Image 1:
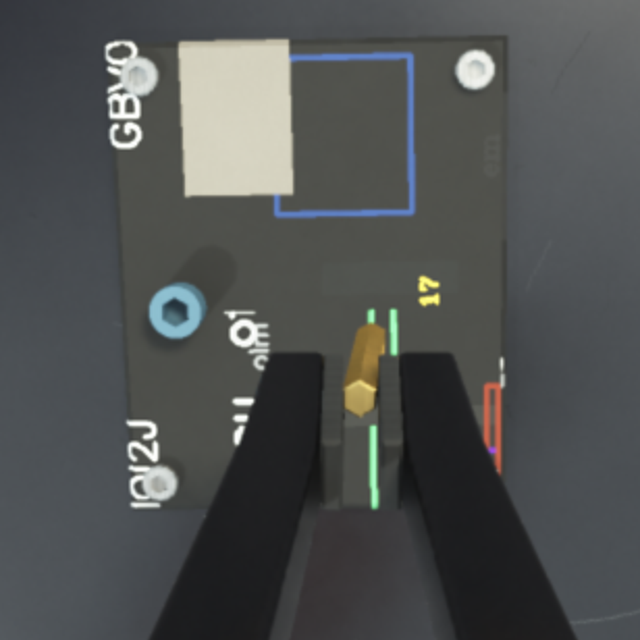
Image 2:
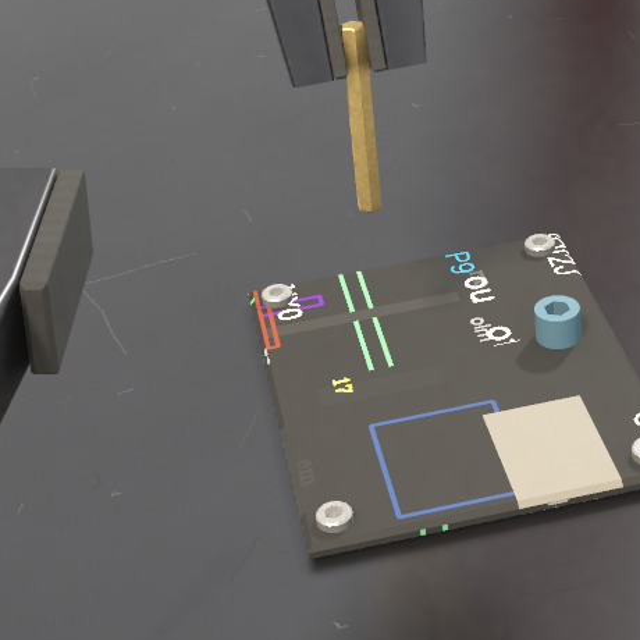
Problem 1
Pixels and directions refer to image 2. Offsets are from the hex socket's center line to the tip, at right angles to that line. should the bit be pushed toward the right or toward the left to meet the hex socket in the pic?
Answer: toward the right
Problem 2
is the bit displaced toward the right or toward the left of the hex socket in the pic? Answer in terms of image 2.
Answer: toward the left
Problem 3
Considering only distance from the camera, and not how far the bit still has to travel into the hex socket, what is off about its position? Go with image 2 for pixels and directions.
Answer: It is too close to the camera
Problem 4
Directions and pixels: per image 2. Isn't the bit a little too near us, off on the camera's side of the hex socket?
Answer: Yes
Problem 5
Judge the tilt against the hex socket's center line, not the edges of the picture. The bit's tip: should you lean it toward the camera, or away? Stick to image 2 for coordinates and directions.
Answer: away
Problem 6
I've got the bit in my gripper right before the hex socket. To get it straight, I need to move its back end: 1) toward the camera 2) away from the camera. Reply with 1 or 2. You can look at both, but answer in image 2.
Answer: 1
